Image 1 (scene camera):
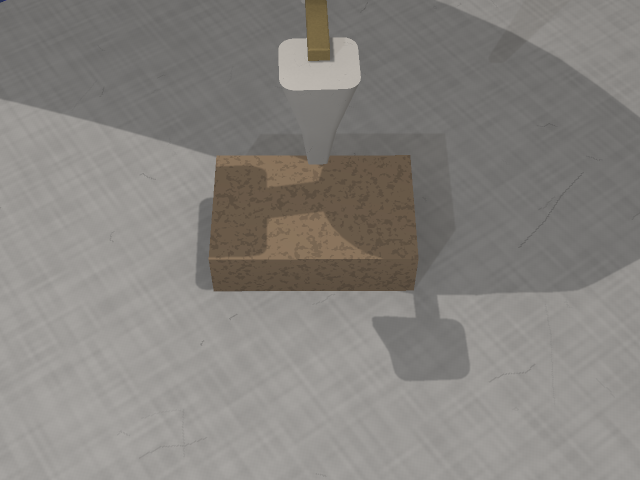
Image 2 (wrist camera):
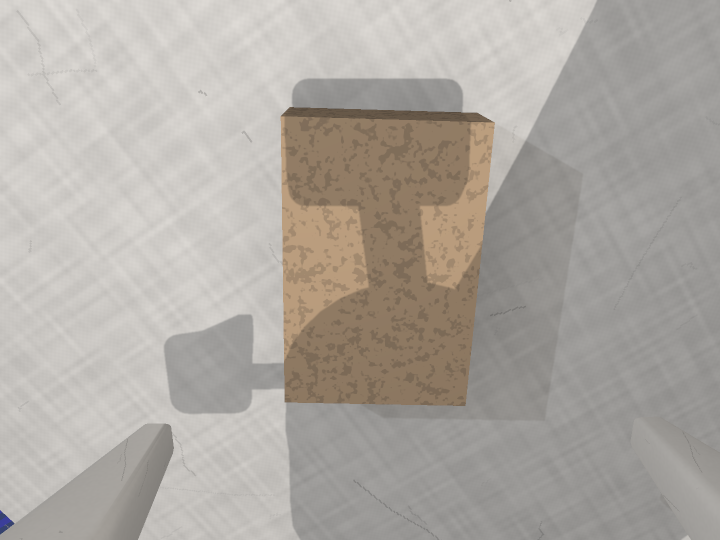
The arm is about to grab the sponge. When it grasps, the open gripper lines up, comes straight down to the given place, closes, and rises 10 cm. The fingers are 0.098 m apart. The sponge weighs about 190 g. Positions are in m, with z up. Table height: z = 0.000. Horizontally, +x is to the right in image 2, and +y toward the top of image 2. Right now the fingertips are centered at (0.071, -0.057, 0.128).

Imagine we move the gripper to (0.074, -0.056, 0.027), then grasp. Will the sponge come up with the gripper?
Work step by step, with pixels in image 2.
Open fingertips: (255, 268) and (524, 265)
Their height above the table: 0.027 m
Way in: clear.
The fingers overlap it by 0.003 m from their tips.
Width at the pads: 0.070 m
Once gripped, the pads press on it head-on.
Weight: about 190 g
Center of mass: (379, 259), 0.001 m horizontally from the middle of where it's gripped
The pads can hold that.
Answer: Yes
